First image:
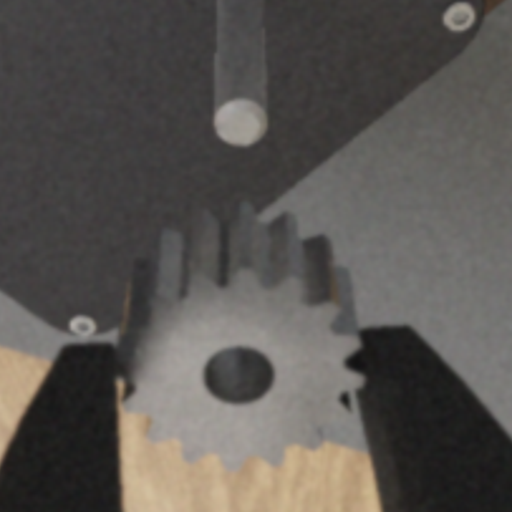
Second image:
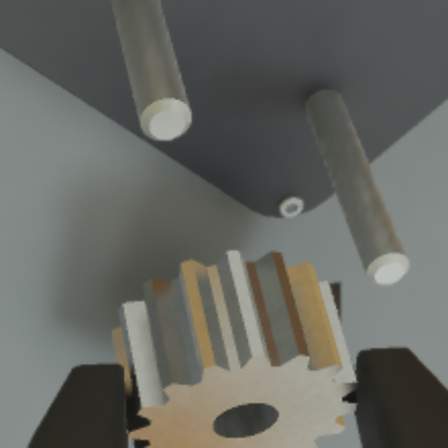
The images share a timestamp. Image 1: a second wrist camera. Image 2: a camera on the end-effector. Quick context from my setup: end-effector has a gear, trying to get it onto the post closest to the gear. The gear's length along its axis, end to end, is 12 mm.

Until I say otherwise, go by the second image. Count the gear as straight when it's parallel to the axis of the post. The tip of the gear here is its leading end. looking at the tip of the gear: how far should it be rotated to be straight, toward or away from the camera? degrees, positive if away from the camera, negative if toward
+7°
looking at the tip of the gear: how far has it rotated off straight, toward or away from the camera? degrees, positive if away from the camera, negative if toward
-7°
